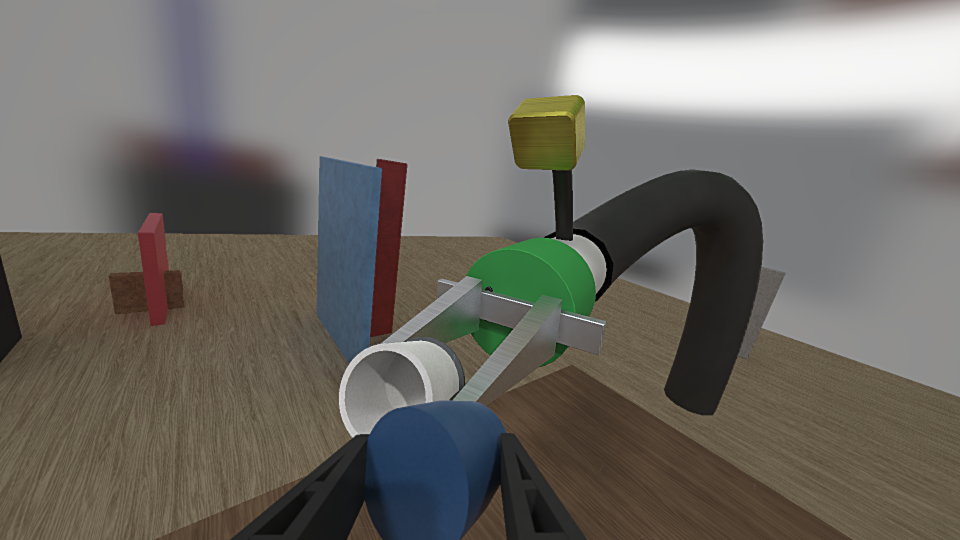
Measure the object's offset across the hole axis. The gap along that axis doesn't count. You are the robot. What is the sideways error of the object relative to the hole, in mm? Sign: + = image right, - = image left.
+29.9 mm

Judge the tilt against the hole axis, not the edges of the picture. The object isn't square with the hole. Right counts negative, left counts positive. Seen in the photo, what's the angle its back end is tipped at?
16°

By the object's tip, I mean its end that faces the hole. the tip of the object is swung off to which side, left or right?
right

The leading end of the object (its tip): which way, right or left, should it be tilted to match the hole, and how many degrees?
Left, 16°

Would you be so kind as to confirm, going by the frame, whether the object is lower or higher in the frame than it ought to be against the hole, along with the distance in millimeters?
Lower, 10.6 mm
